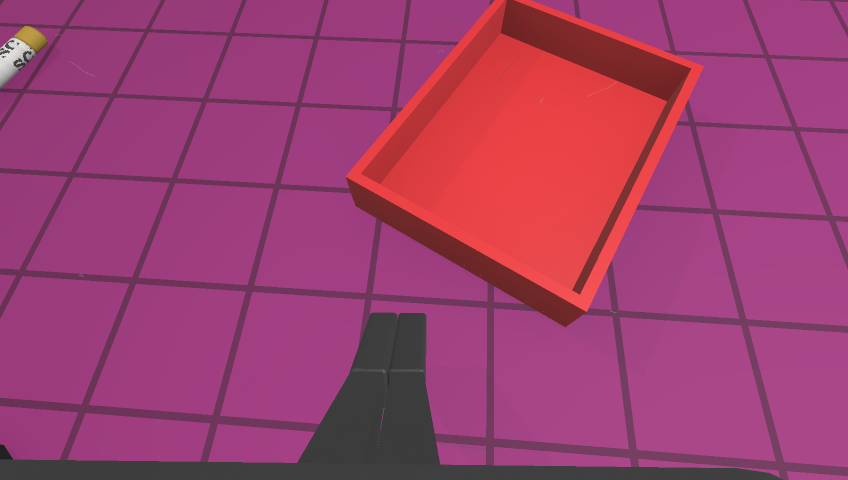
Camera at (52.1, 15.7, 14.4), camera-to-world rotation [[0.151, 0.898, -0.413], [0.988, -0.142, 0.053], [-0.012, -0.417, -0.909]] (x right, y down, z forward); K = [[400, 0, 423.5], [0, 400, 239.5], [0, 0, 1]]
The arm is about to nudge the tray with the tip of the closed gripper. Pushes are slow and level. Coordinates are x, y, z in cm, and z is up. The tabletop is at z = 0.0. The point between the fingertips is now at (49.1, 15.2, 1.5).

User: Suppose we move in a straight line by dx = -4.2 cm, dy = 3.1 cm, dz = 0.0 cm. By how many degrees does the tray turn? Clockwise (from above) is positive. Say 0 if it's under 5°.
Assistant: 0
